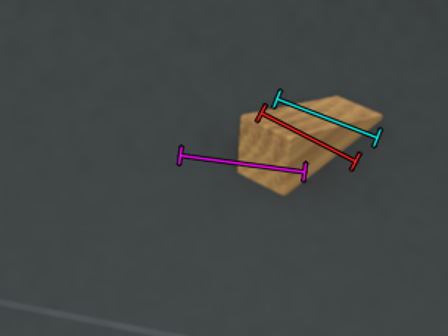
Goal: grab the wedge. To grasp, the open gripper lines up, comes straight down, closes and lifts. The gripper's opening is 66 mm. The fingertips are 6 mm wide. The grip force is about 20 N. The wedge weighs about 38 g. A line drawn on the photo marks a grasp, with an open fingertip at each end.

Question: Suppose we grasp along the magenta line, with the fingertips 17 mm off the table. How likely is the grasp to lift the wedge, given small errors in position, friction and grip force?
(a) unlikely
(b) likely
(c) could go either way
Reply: a
